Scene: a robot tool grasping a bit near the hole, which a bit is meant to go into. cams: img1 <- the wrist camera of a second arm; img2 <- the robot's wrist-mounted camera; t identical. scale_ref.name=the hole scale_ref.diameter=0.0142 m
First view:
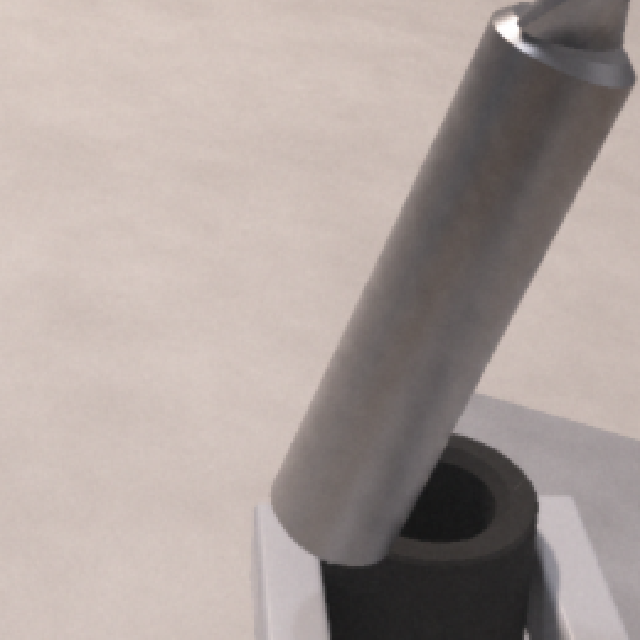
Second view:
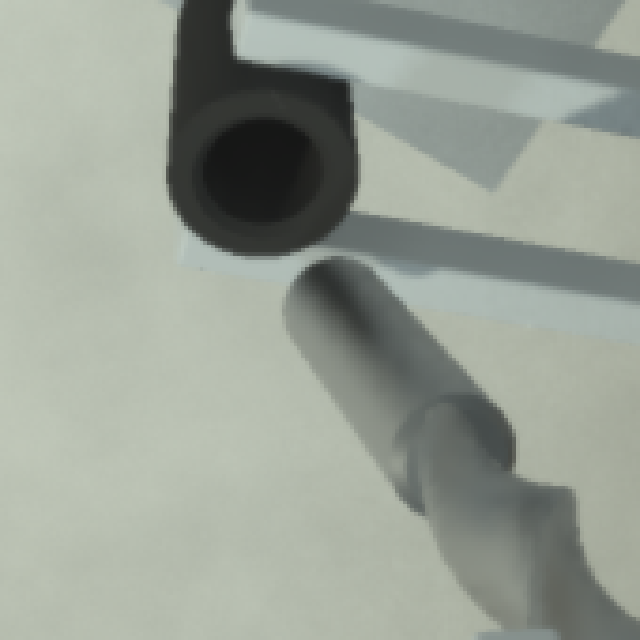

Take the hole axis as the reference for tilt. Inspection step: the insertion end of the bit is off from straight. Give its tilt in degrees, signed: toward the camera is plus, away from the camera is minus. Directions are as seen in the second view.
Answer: -16°
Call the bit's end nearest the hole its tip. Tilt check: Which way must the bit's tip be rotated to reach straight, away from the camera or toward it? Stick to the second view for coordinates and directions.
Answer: The tip must be rotated 16° toward the camera.
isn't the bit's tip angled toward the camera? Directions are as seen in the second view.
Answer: no
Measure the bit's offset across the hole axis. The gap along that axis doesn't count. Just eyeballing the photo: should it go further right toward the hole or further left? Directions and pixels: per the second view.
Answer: It should go further left.
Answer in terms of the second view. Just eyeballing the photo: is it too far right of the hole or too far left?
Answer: It's too far right.
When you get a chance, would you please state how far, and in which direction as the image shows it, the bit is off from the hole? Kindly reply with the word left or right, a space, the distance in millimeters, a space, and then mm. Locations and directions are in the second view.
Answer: right 7.5 mm
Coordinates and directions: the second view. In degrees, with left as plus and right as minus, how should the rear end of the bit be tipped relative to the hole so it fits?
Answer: +11°
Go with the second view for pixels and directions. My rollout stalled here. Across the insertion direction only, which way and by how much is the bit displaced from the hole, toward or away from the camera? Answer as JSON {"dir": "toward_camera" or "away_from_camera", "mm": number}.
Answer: {"dir": "away_from_camera", "mm": 15.0}
